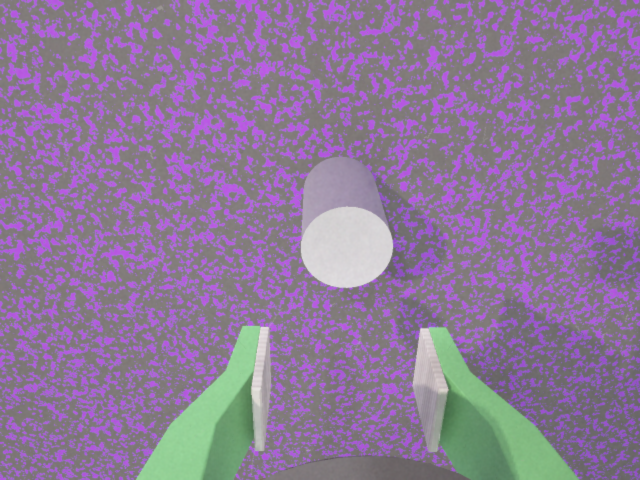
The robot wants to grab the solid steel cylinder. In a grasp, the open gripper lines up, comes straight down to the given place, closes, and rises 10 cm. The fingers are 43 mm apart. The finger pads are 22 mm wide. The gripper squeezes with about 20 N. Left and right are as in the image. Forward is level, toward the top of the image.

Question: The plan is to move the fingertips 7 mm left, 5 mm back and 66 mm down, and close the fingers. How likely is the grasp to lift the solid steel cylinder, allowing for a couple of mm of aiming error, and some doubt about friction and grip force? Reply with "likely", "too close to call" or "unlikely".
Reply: unlikely

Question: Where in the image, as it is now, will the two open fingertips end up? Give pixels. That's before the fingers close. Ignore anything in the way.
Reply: (265, 259) and (369, 260)

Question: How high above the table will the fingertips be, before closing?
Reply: 34 mm

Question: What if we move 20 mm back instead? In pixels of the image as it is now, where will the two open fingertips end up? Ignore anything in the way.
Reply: (274, 406) and (411, 407)

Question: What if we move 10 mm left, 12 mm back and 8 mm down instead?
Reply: (244, 368) and (378, 369)

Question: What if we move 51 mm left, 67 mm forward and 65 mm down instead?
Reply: (128, 80) and (253, 82)
